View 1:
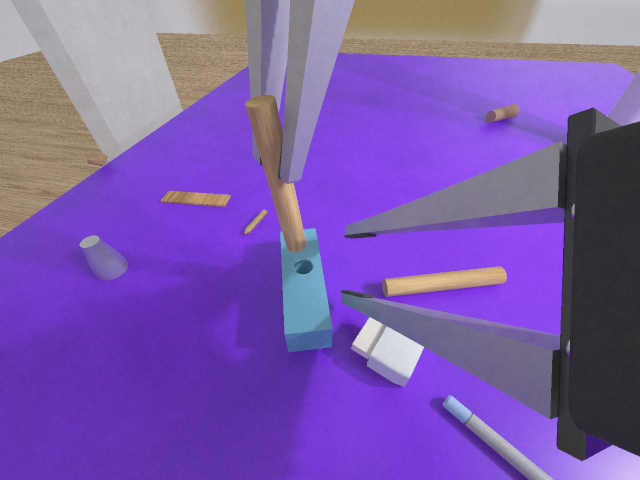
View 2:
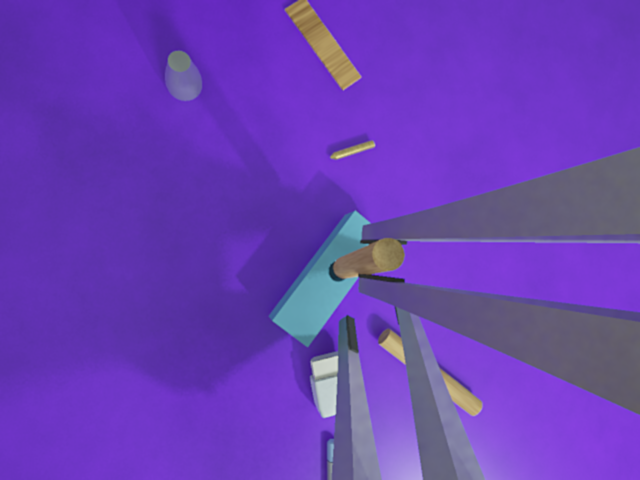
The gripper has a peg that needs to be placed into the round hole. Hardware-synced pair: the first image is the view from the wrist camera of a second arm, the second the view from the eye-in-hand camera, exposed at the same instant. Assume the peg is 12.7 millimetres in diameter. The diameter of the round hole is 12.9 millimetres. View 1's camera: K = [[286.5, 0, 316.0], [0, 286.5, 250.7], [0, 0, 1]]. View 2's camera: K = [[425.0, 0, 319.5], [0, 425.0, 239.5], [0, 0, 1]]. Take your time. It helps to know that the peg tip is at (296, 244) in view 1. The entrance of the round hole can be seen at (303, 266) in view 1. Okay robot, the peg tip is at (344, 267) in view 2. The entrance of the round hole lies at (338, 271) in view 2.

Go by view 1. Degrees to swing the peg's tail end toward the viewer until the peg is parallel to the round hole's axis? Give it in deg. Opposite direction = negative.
0

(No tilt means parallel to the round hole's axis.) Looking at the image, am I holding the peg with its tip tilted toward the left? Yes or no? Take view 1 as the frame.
No

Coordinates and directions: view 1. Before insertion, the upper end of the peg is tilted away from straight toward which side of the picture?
Left
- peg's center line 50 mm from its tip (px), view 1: (279, 175)
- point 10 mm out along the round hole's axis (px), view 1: (302, 256)
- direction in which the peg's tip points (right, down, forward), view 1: [0.12, 0.67, 0.73]
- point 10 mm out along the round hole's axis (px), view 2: (342, 271)
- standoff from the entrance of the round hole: 20.9 mm
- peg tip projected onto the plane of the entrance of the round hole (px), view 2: (335, 267)
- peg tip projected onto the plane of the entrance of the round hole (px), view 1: (298, 266)

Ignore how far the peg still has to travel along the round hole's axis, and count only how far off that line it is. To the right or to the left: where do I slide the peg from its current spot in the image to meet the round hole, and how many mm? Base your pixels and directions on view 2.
To the right, 2.1 mm

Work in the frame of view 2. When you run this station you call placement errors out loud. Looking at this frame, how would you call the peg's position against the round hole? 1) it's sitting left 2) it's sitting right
1
